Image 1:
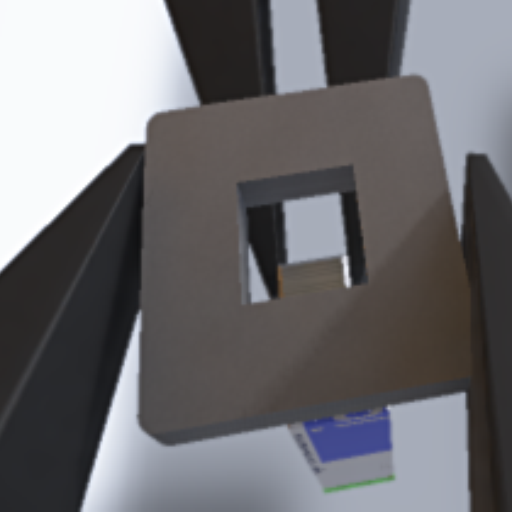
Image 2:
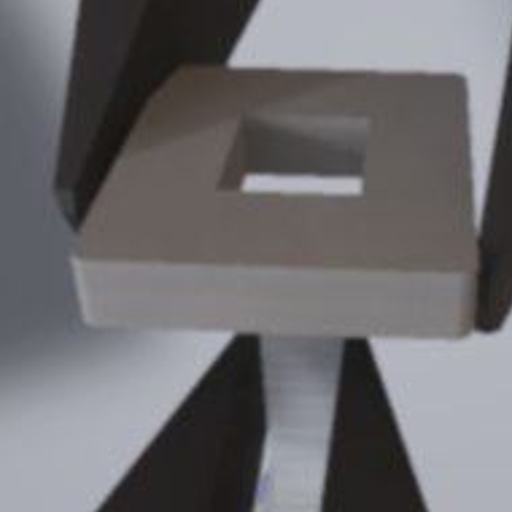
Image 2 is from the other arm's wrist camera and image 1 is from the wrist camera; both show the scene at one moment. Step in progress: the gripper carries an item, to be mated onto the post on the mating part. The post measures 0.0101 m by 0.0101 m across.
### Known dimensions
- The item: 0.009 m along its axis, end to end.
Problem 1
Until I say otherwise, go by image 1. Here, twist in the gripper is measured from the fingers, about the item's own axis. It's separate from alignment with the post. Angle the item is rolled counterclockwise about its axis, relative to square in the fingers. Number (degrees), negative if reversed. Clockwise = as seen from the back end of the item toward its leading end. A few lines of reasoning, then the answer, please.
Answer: Across its leading end, its midline runs from (157, 278) to (450, 230)
Square in the fingers, that would run from (161, 249) to (453, 258)
So it's rolled about 11° counterclockwise
So: 11
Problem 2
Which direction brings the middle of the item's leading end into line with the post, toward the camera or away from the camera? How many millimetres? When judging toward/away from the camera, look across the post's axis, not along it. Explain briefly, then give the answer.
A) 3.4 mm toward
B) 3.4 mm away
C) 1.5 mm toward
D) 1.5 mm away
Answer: Image 1: leading end at (306, 254), post at (315, 293)
Image 2: leading end at (299, 214), post at (305, 286)
Let g be the gap along the axis, d the offset away from image 1's camera, and s the offset to the right in image 1
s ≈ 0.3 mm
In image 1 it looks 5.0 mm out along the axis: 0.29 g + 0.96 d = 5.0
In image 2 it looks 8.1 mm out along the axis: 0.75 g - 0.66 d - 0.01 s = 8.1
Solving: g = 12.2 mm, d = 1.5 mm
So: C
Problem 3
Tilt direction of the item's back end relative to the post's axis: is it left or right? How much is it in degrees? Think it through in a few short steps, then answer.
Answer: Leading end at (306, 254)
10 mm back along its center line: (299, 227)
If it were straight, that would be at (299, 227)
The difference has a component of 0.5 px left
At about 8.29 px/mm, that's 0.5 / 8.29 = 0.1 mm
Its back end leans asin(0.1 / 10) = 1° that way, so its leading end points right
So: 1° left
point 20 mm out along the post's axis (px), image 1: (302, 245)
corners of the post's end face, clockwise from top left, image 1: (281, 267), (342, 257), (349, 321), (286, 332)
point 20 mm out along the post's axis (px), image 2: (298, 150)
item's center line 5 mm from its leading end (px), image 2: (298, 178)
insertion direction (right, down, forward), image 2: [0.00, 0.87, 0.49]
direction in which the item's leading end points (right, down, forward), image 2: [-0.01, 0.87, 0.49]
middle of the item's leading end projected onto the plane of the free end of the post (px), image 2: (304, 295)
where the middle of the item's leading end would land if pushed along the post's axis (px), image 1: (314, 282)
